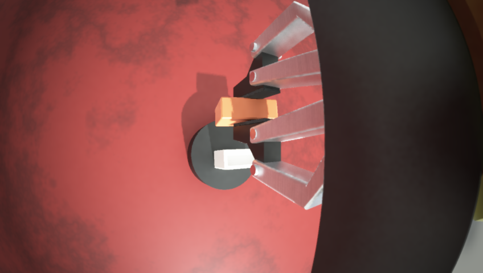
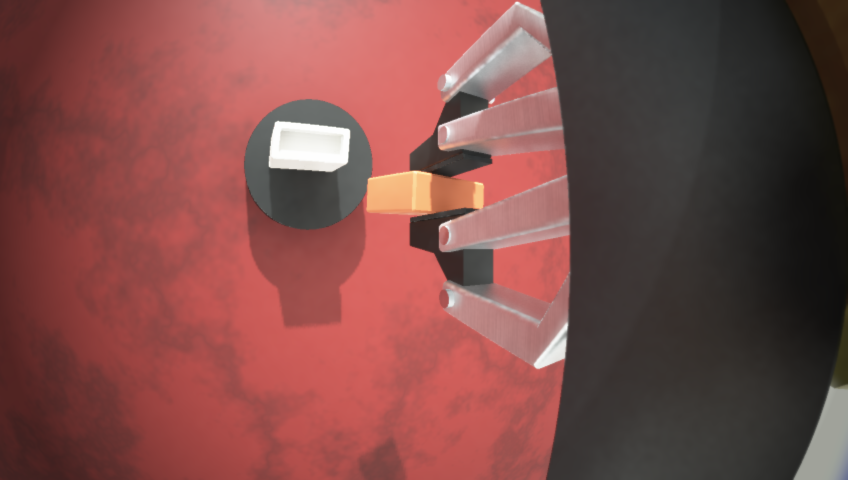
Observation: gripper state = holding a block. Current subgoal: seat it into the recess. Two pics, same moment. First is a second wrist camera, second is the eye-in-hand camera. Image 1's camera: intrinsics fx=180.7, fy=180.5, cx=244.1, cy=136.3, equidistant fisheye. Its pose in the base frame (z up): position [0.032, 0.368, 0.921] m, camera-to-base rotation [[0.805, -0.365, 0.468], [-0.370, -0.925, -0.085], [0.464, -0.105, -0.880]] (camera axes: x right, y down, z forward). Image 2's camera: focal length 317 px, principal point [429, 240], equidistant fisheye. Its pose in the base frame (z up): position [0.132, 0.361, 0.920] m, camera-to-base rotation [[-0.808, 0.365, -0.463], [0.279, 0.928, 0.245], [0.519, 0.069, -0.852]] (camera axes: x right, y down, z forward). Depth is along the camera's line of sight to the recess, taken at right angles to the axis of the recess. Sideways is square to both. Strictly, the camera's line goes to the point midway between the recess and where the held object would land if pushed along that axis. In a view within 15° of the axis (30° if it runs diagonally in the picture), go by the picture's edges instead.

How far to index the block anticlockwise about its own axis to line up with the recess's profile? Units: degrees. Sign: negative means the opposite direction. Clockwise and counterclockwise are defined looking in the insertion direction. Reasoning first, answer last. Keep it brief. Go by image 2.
Across its leading end, its midline runs from [402, 212] to [403, 184]
Matched to the recess, that would run from [402, 212] to [403, 184]
So it's rolled about 0°
So: 0

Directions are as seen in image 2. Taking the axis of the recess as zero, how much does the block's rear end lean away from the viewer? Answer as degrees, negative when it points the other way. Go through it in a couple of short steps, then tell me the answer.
Leading end at [403, 198]
20 mm back along its center line: [445, 196]
If it were straight, that would be at [434, 195]
The difference has a component of 10.5 px away from the viewer
At about 2.99 px/mm, that's 10.5 / 2.99 = 3.5 mm
Its rear end leans asin(3.5 / 20) = 10° that way, so its leading end points toward the viewer
So: 10

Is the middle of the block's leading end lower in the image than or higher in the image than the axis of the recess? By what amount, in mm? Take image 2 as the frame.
35.3 mm lower

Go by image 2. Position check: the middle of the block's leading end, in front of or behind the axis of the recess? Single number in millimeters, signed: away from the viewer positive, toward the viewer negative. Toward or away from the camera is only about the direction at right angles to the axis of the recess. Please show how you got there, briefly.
Image 2: leading end at [403, 198], recess at [311, 142]
Image 1: leading end at [239, 117], recess at [243, 158]
Let g be the gap along the axis, d the offset away from image 2's camera, and s the offset downward in image 2
s ≈ 35.3 mm
In image 2 it looks 4.9 mm out along the axis: 0.28 g + 0.87 d - 0.41 s = 4.9
In image 1 it looks -2.6 mm out along the axis: 0.46 g - 0.74 d - 0.5 s = -2.6
Solving: g = 45.2 mm, d = 7.7 mm
So: 7.7

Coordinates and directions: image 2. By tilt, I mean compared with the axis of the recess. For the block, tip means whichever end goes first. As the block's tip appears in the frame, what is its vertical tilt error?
Tip tilted up

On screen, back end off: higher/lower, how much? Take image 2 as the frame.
Lower, 6°

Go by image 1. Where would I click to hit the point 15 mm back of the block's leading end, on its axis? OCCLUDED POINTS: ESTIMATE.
[246, 111]

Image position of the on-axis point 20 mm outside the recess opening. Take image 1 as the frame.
[254, 158]

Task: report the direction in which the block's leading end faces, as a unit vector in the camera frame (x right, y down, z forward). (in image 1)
[-0.28, 0.10, 0.96]

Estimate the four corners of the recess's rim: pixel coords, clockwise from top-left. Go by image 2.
[280, 127], [344, 134], [342, 157], [278, 152]

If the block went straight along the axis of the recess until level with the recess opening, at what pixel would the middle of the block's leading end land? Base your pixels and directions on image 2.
[359, 203]

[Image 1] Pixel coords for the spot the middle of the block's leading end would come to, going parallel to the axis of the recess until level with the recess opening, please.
[215, 128]
